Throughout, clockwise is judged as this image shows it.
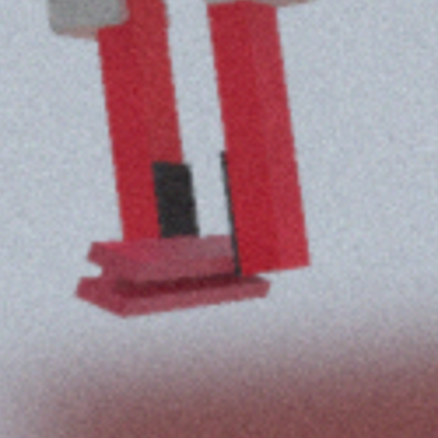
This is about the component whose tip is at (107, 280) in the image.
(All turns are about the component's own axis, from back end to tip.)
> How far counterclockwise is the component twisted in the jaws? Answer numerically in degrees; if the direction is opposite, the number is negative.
-28.3
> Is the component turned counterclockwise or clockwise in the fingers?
clockwise
